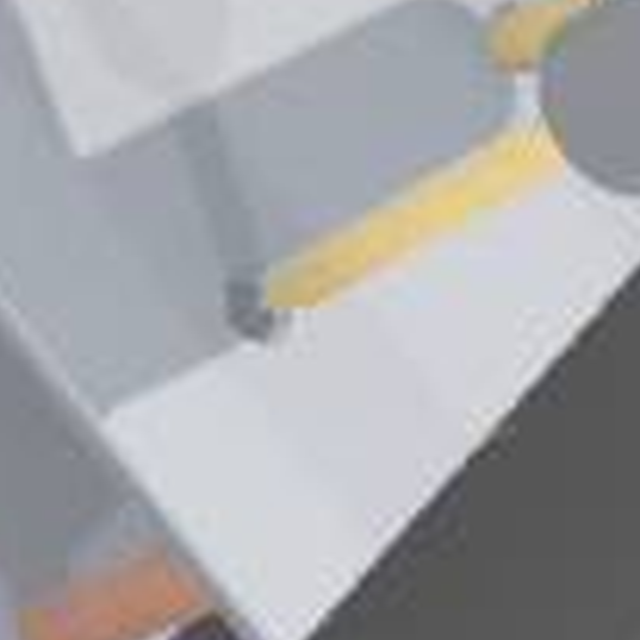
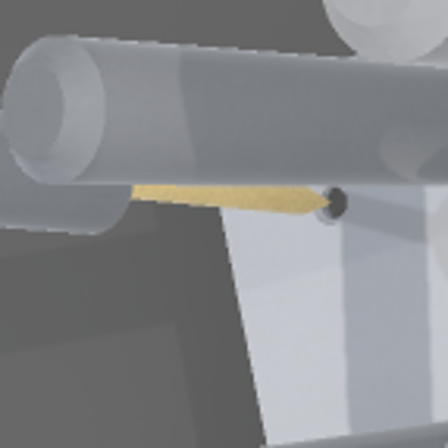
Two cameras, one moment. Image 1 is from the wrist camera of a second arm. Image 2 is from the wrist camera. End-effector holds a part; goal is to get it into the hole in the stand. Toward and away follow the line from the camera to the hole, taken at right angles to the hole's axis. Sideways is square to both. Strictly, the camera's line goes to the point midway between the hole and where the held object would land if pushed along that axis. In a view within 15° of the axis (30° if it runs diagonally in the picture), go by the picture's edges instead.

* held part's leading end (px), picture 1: (259, 306)
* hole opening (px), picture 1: (257, 306)
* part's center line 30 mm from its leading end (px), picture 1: (547, 141)
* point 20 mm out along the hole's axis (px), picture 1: (464, 200)
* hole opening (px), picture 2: (329, 202)
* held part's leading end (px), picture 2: (328, 202)
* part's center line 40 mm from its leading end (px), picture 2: (68, 175)
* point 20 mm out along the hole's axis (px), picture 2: (205, 203)
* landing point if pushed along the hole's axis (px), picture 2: (329, 202)
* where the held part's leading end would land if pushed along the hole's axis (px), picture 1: (257, 306)
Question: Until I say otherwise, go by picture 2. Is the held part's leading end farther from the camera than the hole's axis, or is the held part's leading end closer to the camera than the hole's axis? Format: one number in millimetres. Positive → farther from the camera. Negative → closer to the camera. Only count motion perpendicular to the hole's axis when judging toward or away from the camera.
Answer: 0
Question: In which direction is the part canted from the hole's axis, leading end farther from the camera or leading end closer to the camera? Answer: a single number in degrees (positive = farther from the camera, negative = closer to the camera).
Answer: 2
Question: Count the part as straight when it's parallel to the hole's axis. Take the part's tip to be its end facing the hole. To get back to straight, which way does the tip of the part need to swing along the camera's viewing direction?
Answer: Toward the camera
